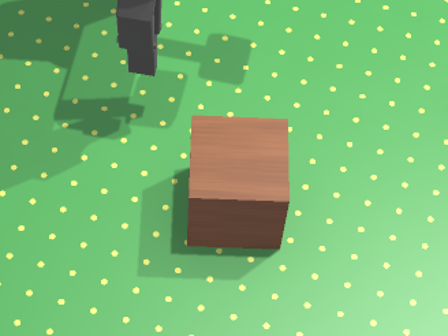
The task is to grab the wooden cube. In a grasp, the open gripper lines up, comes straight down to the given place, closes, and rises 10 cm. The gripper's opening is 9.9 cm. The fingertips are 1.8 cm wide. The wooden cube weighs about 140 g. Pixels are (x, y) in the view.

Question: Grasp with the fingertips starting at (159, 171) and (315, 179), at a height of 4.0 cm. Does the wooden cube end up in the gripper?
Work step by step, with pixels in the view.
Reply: Way in: clear.
The fingers overlap it by 2.1 cm from their tips.
Width at the pads: 6.0 cm
Once gripped, the pads press on it head-on.
Weight: about 140 g
Center of mass: (236, 183), 0.0 cm horizontally from the middle of where it's gripped
The pads can hold that.
Answer: Yes.
